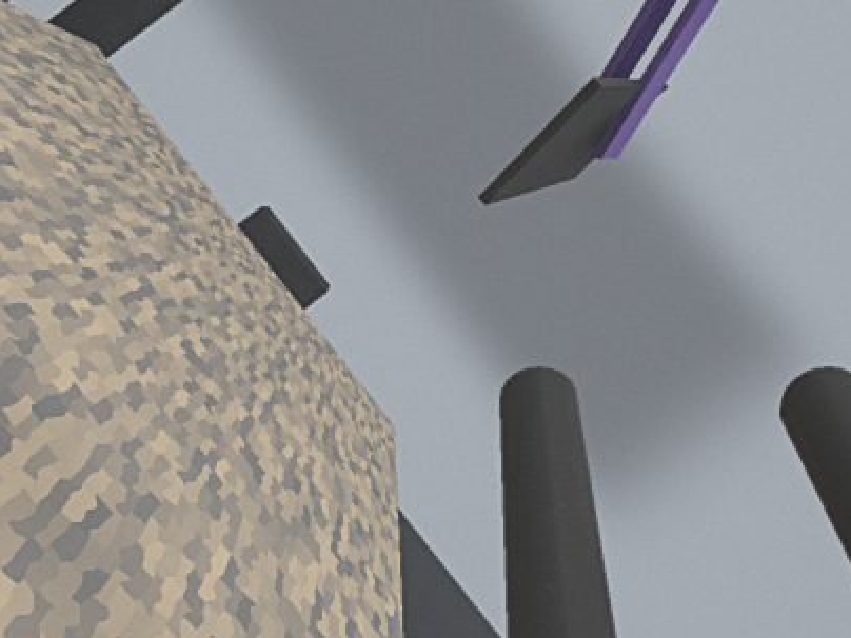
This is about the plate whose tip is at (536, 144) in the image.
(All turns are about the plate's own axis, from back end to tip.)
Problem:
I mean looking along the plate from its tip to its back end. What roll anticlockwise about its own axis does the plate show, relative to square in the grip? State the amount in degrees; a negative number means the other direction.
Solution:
-14

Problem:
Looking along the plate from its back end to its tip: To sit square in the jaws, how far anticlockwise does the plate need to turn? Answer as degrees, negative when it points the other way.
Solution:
-14

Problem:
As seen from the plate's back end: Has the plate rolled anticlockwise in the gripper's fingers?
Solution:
yes

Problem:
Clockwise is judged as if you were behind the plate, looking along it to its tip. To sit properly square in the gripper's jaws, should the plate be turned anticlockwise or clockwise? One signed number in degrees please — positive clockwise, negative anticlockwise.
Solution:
14
